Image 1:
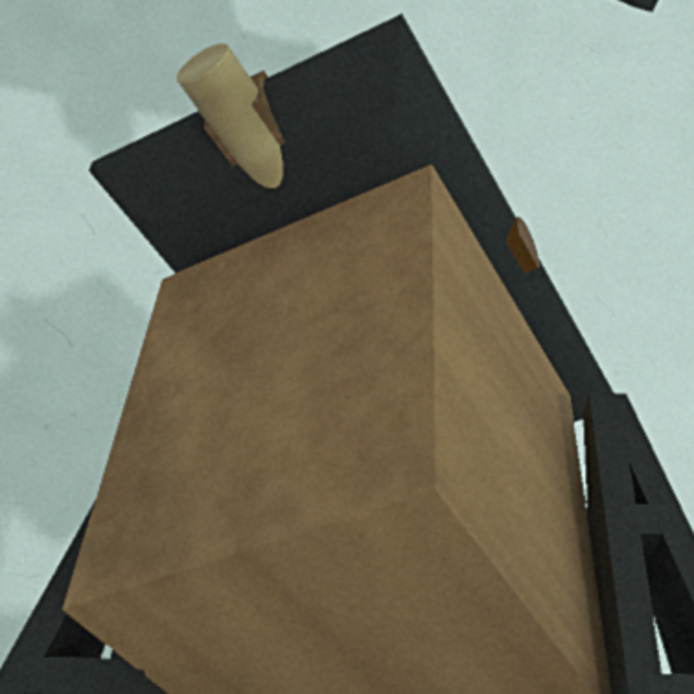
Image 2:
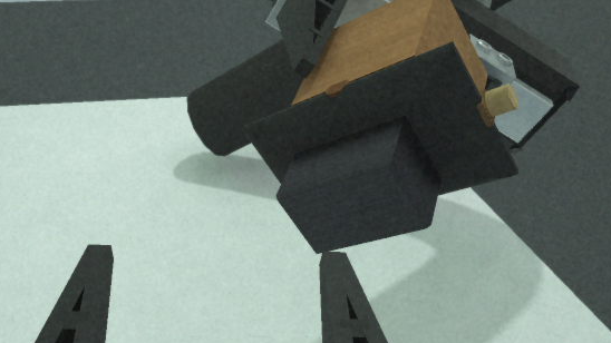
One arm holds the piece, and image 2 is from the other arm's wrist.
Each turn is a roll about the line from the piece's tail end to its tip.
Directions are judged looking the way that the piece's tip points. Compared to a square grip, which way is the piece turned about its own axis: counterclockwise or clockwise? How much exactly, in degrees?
counterclockwise, 29.1°
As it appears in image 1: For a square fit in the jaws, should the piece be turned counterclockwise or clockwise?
clockwise
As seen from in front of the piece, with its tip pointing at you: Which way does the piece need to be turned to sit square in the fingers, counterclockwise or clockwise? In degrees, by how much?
counterclockwise, 29.1°
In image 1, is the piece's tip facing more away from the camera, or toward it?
away
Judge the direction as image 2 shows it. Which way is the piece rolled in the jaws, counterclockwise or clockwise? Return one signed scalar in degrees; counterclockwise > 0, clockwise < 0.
-29.1
